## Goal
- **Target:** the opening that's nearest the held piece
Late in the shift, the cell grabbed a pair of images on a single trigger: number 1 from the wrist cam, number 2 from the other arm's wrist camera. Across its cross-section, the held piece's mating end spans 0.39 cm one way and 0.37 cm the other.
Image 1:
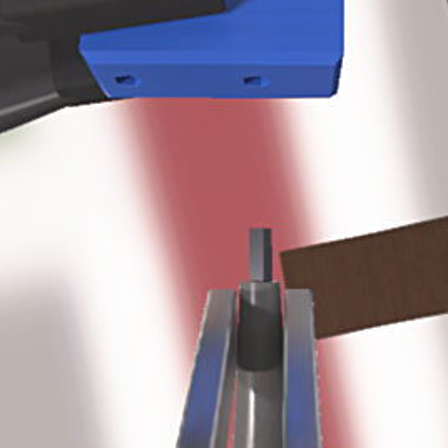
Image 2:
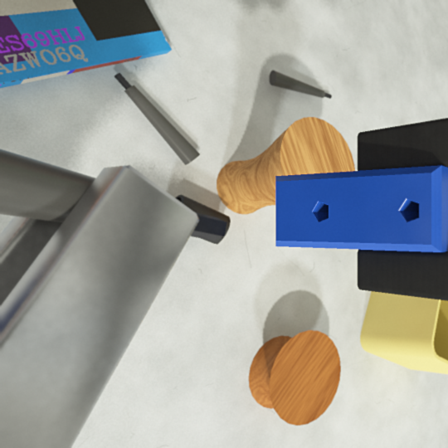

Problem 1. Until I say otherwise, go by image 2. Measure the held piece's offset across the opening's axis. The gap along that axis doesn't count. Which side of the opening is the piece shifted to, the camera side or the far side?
The far side, 0.9 mm.
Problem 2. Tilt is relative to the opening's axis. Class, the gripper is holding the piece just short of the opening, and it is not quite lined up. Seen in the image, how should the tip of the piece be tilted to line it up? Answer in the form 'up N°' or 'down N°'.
up 11°
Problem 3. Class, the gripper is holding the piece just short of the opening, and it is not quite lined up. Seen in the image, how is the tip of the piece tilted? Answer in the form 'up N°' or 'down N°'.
down 11°
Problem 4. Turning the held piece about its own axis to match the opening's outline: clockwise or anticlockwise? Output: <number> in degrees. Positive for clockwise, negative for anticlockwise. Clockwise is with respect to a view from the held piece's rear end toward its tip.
0
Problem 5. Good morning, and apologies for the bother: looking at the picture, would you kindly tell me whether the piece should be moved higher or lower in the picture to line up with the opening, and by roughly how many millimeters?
Higher, by 3.5 mm
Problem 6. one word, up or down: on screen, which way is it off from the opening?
down
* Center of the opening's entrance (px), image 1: [255, 81]
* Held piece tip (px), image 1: [259, 228]
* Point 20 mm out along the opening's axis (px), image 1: [255, 195]
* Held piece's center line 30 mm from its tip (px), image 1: [261, 406]
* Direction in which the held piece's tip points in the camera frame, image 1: [-0.01, -0.99, -0.12]
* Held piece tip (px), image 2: [219, 229]
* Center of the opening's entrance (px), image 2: [320, 211]
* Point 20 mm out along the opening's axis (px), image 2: [252, 209]
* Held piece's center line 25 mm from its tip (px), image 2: [39, 190]
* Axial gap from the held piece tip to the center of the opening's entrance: 26.4 mm
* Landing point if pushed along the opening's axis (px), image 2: [317, 227]
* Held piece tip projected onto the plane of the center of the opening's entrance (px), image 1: [260, 73]
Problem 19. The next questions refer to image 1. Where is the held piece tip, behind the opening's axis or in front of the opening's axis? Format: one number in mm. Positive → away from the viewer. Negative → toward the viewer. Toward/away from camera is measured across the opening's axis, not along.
-3.6
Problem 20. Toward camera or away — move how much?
3.6 mm away from the camera.
